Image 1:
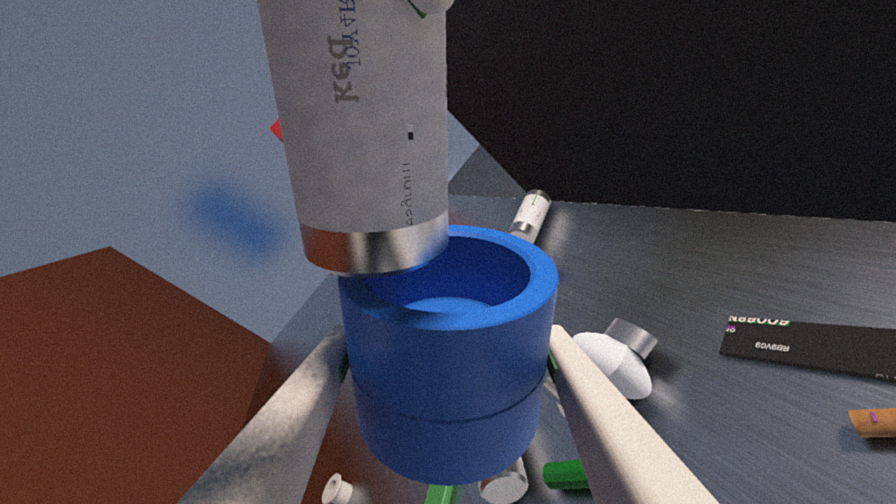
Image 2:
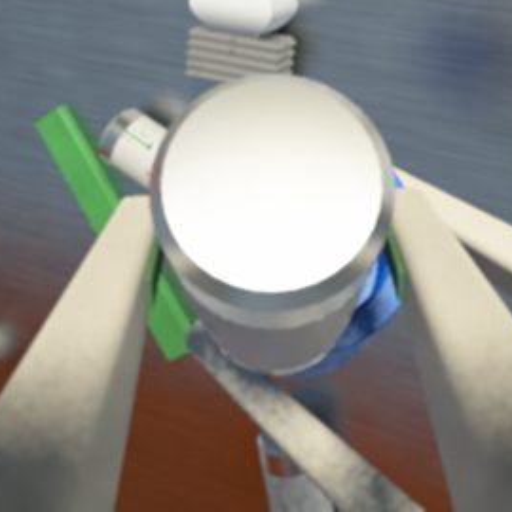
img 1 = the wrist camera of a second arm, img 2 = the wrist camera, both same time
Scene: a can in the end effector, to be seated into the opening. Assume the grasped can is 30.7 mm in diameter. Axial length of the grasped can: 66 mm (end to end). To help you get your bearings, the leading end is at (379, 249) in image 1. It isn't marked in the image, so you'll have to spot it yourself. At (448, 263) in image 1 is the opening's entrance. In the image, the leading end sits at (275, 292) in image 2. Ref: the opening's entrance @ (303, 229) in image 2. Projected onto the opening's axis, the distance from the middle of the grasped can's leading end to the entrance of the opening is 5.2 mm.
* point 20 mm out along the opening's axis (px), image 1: (447, 179)
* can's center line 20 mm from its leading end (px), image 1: (370, 157)
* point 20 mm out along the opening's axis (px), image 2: (308, 199)
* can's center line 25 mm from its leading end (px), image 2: (273, 261)
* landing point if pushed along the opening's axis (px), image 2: (274, 297)
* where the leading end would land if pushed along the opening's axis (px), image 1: (381, 270)
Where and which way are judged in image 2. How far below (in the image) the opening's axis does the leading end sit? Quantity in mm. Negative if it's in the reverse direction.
14.3
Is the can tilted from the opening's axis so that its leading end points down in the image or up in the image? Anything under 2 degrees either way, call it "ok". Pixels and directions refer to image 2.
ok
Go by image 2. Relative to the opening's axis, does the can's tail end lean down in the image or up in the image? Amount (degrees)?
0 degrees
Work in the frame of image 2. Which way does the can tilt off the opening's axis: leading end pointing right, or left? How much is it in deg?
2 degrees right
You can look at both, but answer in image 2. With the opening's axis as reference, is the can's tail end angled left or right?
left
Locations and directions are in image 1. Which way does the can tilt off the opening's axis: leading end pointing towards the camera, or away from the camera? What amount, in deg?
1 degree towards
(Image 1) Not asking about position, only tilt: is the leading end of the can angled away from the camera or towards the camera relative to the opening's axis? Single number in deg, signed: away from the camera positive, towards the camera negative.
-1
